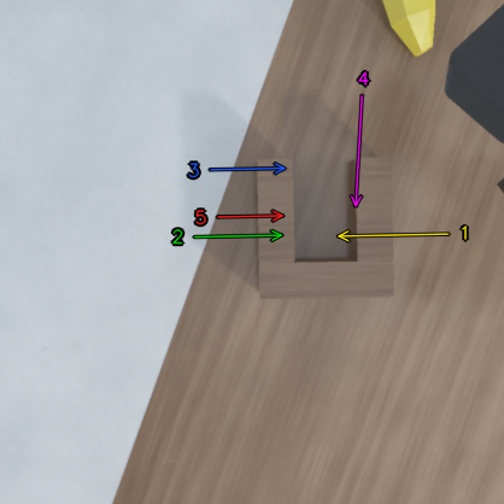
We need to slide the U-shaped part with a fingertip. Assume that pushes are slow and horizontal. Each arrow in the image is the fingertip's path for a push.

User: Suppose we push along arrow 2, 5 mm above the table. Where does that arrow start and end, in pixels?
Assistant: From (194, 237) to (281, 235)

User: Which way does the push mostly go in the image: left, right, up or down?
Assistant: right

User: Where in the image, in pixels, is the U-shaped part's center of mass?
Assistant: (323, 236)

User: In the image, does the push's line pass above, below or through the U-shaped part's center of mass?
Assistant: Through it

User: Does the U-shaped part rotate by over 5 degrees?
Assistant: No
